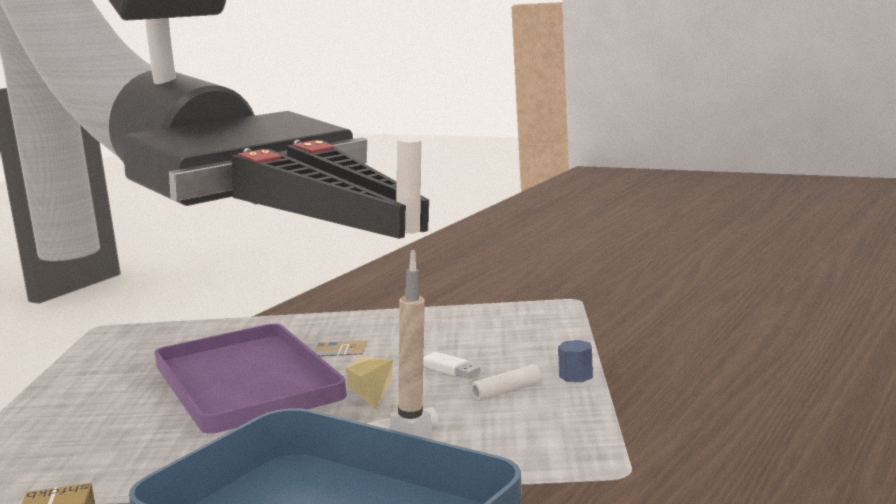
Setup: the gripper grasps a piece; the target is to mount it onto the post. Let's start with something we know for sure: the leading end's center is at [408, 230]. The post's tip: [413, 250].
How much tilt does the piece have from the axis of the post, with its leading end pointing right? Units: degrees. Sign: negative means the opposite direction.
0

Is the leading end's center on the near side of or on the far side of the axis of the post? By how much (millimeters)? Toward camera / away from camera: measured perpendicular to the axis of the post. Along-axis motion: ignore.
near side, 3.0 mm

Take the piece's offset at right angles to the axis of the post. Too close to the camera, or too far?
Too close.

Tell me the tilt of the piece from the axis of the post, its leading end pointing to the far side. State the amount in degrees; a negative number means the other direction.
0

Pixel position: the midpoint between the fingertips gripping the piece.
[414, 219]

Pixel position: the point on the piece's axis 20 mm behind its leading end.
[408, 191]

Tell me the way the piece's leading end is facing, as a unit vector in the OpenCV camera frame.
[-0.03, 0.94, 0.33]

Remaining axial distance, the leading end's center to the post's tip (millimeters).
11.9 mm

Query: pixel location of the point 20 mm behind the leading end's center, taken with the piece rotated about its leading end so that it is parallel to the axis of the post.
[408, 191]
